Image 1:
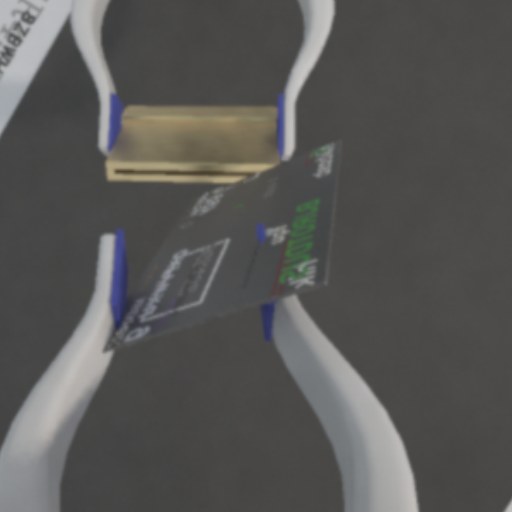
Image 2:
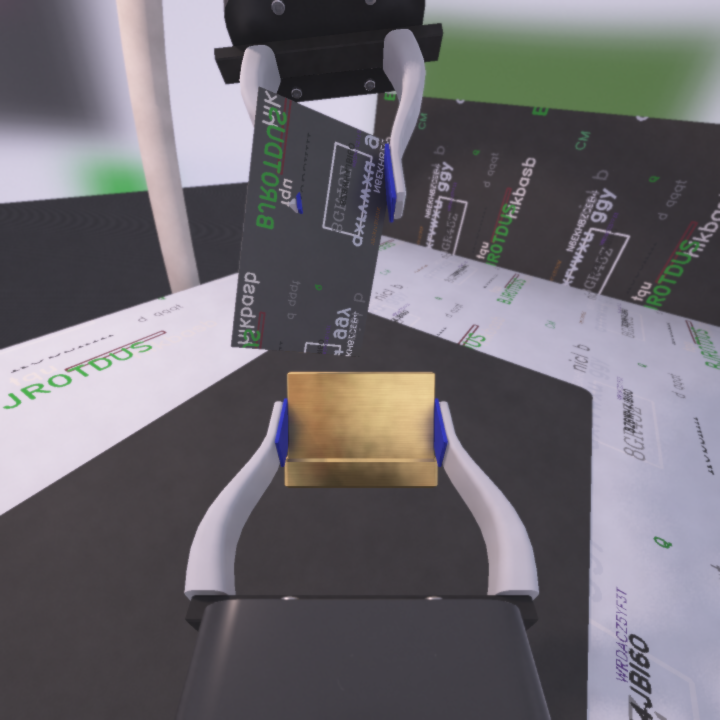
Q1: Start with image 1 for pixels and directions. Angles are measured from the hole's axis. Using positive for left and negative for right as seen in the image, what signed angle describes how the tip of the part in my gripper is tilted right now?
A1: -10°
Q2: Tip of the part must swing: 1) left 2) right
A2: 1
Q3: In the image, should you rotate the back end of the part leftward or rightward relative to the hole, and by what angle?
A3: Rightward, 10°
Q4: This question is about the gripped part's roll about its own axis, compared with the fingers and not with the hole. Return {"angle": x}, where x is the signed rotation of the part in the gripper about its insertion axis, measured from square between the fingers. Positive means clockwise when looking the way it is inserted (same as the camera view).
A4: {"angle": -26}
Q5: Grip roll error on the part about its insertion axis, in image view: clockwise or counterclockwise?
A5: counterclockwise
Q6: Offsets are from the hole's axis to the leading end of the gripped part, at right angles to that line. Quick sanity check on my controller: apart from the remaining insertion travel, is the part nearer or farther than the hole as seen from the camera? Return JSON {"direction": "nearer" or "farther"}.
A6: {"direction": "nearer"}
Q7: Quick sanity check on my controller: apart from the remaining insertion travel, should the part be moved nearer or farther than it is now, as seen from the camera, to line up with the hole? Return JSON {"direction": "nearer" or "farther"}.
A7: {"direction": "farther"}
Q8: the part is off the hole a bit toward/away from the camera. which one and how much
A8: toward, 7 mm
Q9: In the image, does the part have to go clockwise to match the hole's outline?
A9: Yes.
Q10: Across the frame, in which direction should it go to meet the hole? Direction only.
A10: left
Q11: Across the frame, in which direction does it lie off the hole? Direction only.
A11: right
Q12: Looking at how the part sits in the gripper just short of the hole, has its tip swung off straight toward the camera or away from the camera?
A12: Its tip has swung 8° away from the camera.
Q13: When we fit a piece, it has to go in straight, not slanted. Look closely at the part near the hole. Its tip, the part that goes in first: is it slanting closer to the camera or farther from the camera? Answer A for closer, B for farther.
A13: B
